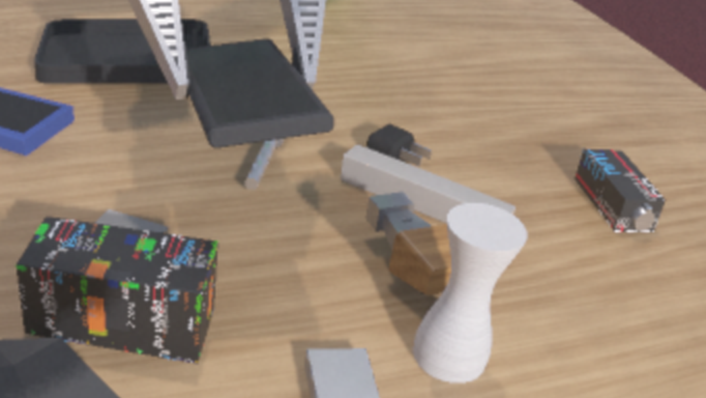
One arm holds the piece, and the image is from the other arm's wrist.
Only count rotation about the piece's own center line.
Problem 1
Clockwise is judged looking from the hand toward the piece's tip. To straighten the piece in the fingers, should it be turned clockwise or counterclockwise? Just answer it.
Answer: Counterclockwise
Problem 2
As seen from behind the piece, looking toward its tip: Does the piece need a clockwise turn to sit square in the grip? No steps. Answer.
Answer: No
